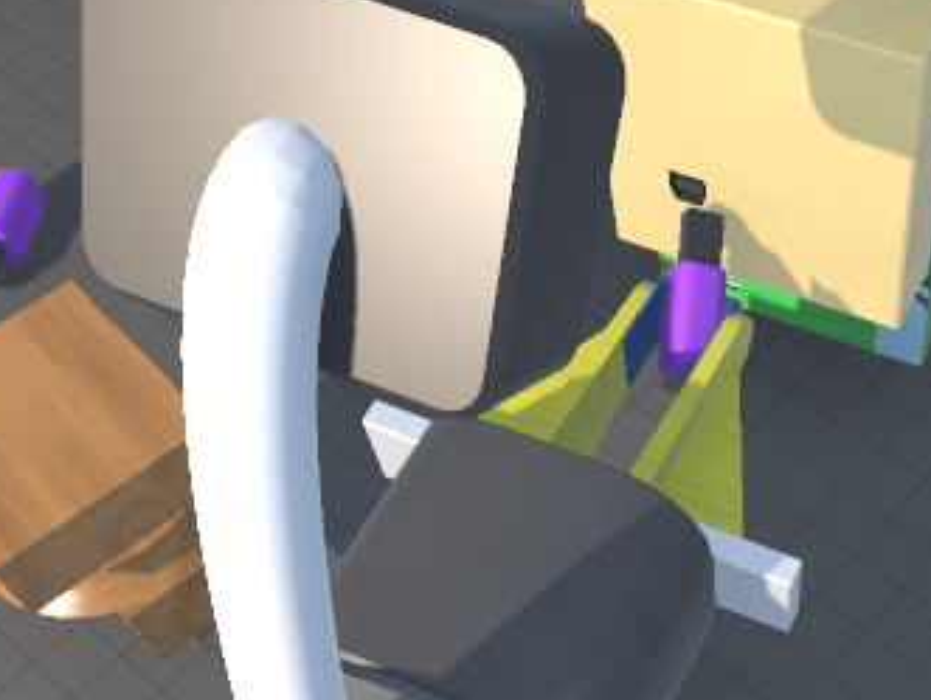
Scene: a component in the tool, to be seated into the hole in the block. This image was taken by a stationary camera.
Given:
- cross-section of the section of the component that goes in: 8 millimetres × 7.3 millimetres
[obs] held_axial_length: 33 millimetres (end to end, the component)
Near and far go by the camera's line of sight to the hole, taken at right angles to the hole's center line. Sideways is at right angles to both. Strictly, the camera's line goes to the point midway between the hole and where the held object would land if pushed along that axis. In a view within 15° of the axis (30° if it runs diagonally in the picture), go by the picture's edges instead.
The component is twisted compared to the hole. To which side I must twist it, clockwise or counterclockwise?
Counterclockwise

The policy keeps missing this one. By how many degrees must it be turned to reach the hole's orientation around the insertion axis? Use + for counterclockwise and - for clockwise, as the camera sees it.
32°

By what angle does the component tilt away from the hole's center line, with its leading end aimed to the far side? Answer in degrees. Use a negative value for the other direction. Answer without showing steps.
-15

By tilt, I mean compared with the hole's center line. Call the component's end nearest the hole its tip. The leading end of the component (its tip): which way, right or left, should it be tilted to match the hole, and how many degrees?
Right, 26°
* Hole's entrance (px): [687, 189]
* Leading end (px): [700, 215]
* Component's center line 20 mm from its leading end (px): [693, 309]
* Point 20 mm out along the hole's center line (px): [646, 255]
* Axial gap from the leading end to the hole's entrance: 4.4 mm
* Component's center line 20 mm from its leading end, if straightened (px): [659, 282]
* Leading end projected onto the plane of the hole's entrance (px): [709, 201]
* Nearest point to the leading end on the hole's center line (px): [679, 203]
